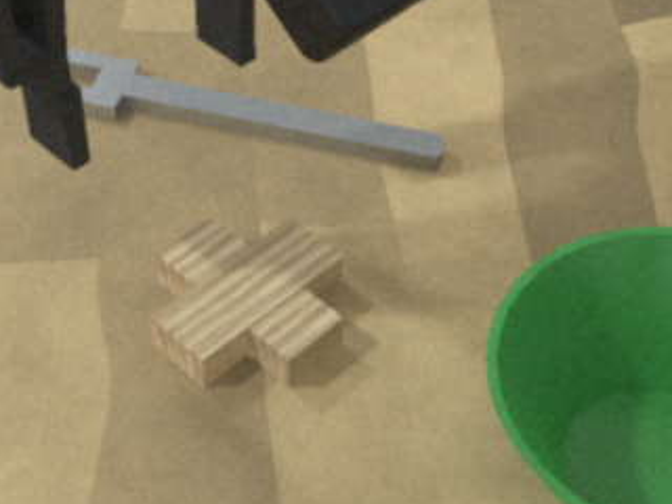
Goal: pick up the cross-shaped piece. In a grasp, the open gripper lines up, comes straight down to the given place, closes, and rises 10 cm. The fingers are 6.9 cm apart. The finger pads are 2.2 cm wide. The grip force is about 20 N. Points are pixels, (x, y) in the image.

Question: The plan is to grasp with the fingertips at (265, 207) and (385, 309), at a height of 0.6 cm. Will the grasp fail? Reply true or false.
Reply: false
